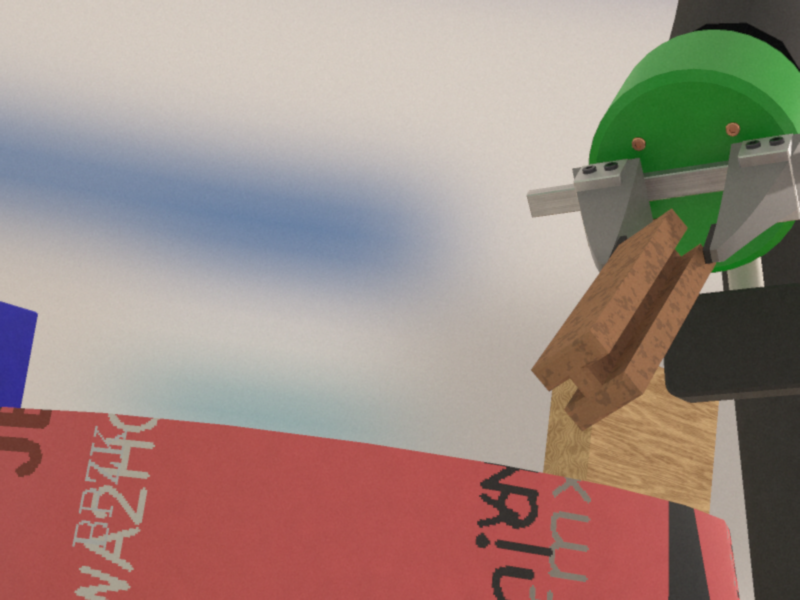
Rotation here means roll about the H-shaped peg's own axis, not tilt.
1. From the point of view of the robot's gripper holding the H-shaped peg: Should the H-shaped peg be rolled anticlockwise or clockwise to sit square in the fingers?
anticlockwise
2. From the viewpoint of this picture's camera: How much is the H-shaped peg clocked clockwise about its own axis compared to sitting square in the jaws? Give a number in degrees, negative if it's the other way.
-28.2
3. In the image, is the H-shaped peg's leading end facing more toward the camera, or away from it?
toward
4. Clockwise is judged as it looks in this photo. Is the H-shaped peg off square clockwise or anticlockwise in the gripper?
anticlockwise
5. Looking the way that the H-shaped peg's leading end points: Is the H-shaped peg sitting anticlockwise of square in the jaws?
no
